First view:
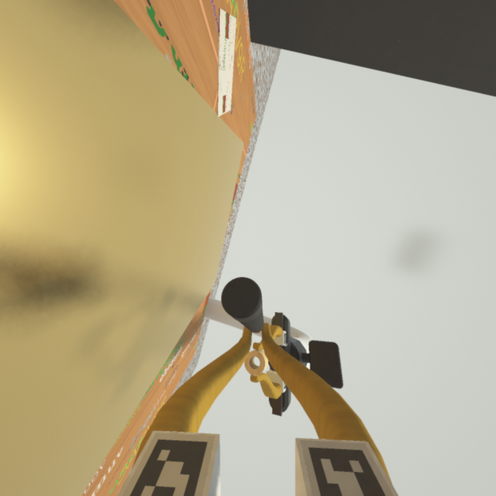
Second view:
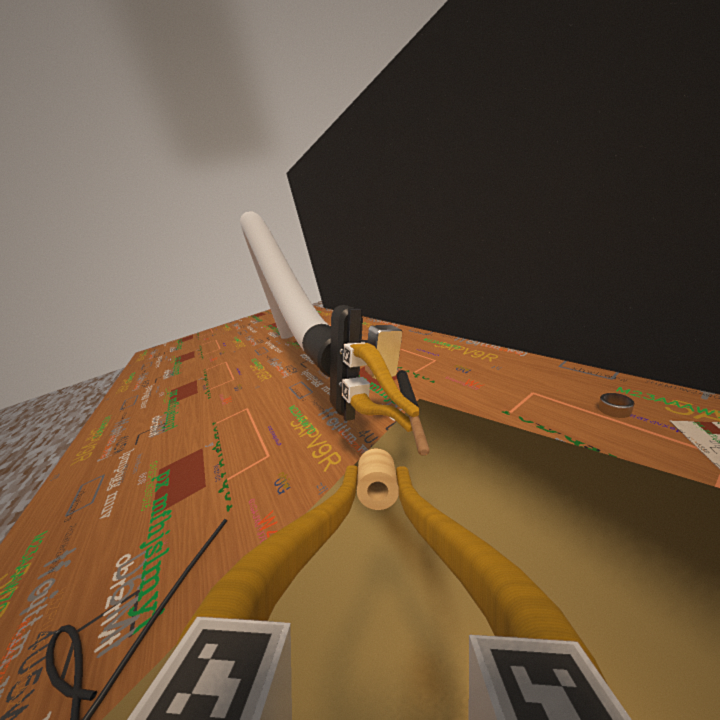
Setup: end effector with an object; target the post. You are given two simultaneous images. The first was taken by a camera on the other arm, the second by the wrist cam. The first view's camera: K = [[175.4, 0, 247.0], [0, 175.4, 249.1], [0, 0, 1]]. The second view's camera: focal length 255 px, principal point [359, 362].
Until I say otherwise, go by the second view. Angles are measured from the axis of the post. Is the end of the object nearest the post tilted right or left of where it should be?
left
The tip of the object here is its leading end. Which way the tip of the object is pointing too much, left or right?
It points too much to the left.
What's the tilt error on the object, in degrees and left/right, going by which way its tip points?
3° left
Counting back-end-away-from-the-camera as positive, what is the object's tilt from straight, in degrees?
-7 degrees
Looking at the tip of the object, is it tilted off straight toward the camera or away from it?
Away
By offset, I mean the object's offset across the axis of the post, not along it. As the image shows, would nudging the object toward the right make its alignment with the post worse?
No
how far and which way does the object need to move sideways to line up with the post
25.3 mm right
